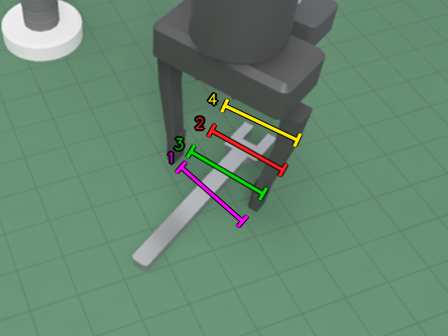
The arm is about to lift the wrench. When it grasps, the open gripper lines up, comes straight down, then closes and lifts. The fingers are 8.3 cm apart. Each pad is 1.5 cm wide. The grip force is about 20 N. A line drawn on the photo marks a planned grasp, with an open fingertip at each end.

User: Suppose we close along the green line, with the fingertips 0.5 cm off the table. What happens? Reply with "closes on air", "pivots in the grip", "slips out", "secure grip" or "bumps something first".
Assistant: secure grip
